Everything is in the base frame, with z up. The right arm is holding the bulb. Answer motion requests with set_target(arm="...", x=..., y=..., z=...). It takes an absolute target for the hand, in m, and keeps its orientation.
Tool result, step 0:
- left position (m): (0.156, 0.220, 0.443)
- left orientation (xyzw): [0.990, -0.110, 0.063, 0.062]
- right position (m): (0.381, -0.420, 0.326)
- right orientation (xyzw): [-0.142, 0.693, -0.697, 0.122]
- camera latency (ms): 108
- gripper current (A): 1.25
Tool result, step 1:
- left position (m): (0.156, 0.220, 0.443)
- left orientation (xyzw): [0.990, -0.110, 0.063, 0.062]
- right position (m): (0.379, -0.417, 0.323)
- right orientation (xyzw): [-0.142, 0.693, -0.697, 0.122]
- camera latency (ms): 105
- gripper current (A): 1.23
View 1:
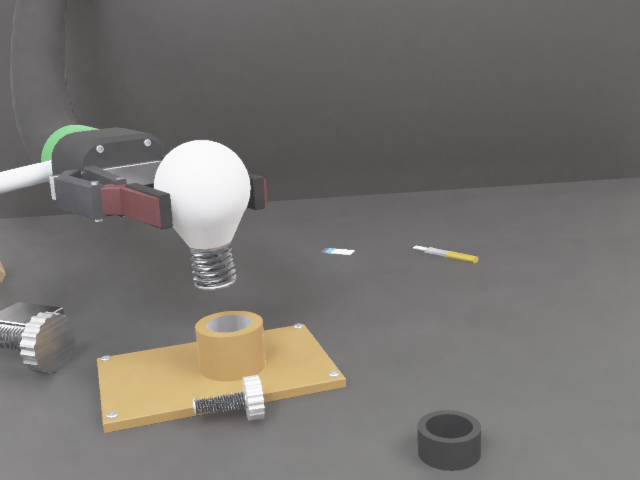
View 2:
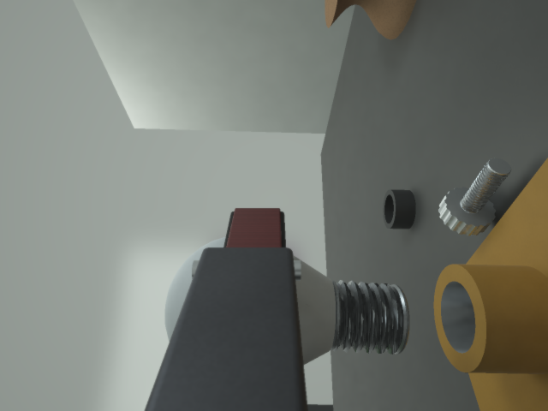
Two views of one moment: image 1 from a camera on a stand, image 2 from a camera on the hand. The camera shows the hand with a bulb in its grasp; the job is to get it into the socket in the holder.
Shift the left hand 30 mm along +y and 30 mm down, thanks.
set_target(arm="left", x=0.156, y=0.250, z=0.413)
